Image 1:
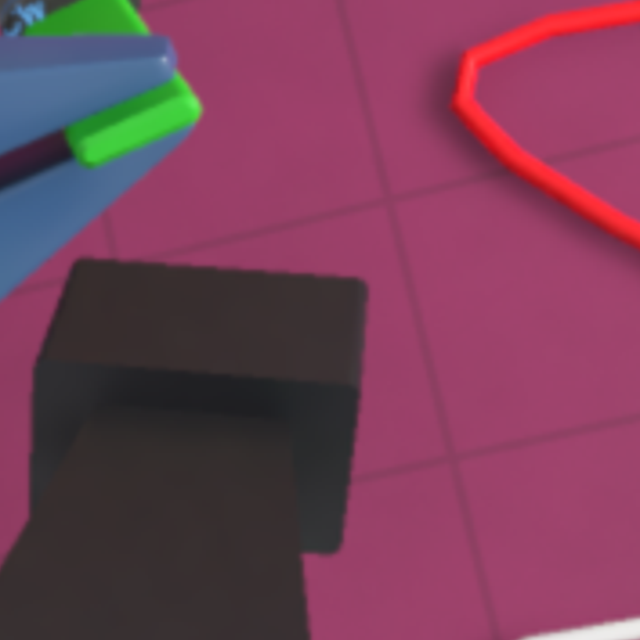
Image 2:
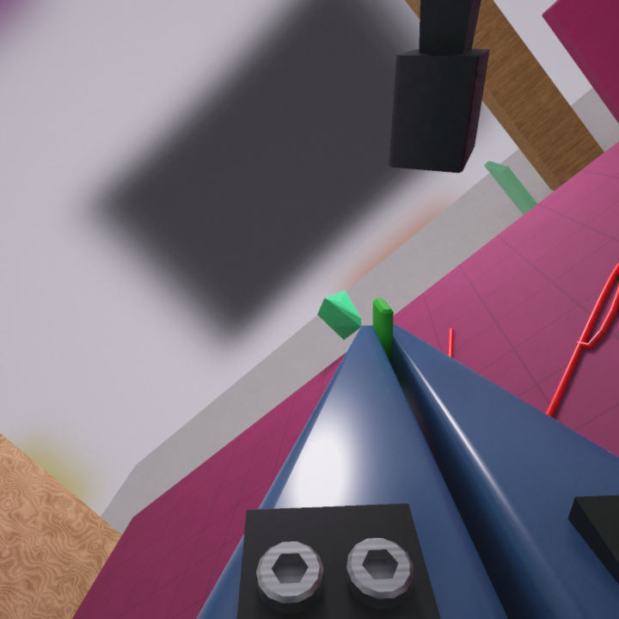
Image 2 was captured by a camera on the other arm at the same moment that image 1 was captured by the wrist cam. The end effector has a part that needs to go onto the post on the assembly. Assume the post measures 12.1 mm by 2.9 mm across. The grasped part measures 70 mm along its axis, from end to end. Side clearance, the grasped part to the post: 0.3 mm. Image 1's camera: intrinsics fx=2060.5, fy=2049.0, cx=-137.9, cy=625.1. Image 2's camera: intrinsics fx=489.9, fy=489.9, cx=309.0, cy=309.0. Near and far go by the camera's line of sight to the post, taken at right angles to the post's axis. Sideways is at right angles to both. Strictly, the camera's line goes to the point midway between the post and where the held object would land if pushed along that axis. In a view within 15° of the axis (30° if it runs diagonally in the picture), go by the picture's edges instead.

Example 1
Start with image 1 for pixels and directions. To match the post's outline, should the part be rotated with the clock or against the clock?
against
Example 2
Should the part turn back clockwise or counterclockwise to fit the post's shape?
counterclockwise
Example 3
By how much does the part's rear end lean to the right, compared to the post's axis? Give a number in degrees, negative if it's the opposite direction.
-15.3
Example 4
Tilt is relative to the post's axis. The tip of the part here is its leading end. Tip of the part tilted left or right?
Right
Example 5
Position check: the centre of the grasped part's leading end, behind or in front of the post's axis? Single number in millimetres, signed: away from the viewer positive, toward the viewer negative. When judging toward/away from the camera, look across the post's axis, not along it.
+9
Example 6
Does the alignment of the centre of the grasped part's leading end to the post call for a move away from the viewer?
No
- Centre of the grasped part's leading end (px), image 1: (212, 346)
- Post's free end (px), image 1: (138, 133)
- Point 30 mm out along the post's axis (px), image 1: (190, 226)
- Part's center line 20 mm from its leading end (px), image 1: (187, 463)
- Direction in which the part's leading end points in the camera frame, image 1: [0.23, -0.54, 0.81]
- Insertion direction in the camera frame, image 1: [-0.02, -0.46, 0.89]
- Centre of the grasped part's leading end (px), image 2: (434, 156)
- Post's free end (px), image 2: (382, 303)
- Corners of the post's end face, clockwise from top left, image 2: (375, 297), (381, 297), (390, 309), (384, 309)
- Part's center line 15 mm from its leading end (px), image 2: (443, 76)
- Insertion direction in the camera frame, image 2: [0.01, 0.97, 0.26]
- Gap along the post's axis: 32 mm
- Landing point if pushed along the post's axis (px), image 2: (426, 304)
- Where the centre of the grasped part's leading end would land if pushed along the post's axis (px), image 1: (155, 233)
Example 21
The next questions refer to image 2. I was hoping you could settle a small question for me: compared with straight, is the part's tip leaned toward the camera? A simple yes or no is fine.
No
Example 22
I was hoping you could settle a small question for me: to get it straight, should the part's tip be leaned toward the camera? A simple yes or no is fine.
Yes
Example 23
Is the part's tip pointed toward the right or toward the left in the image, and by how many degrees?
Toward the left, 3.1°
